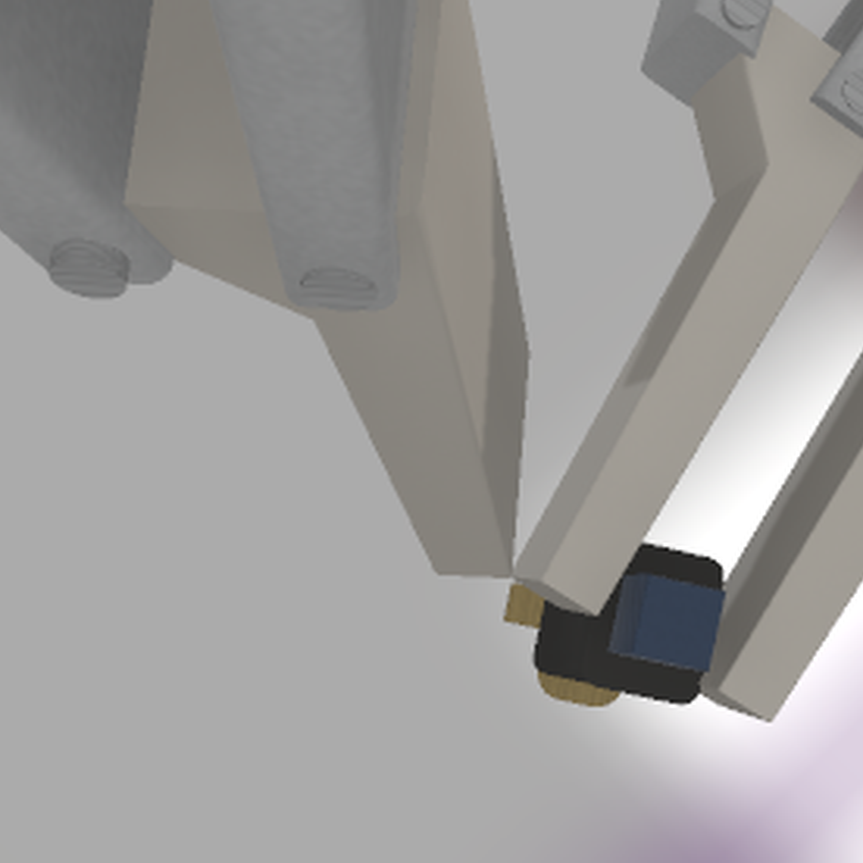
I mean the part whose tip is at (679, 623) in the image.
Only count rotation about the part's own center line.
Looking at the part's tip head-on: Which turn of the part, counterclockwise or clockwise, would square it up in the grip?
Clockwise
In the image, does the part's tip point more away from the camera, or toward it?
Toward
